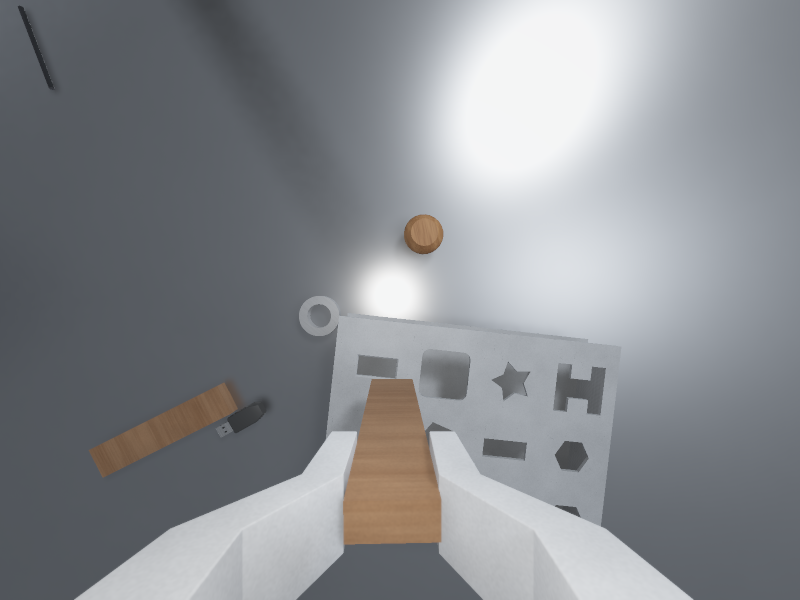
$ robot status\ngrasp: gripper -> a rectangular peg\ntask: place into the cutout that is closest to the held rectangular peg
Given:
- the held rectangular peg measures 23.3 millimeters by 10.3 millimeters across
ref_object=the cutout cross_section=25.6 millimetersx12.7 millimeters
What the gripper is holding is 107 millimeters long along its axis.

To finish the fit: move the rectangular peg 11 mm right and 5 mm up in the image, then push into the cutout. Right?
Not yet. That move goes the wrong way. Roll the rectangular peg 6 degrees clockwise, as seen from its back end. Shift the rectangular peg 11 mm left and 5 mm up in the image. Then push it straight in.
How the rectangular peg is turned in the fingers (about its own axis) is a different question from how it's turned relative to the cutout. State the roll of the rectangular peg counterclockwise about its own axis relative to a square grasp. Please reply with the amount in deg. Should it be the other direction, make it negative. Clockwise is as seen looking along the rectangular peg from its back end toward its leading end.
0
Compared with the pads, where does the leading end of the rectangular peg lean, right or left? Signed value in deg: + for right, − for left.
-1
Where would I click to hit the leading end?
(392, 388)
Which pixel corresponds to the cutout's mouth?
(376, 367)
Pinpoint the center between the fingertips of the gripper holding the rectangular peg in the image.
(393, 461)
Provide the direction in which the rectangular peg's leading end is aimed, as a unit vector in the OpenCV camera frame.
[-0.03, -0.02, 1.00]
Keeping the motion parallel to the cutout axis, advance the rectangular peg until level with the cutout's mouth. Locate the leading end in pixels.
(392, 375)
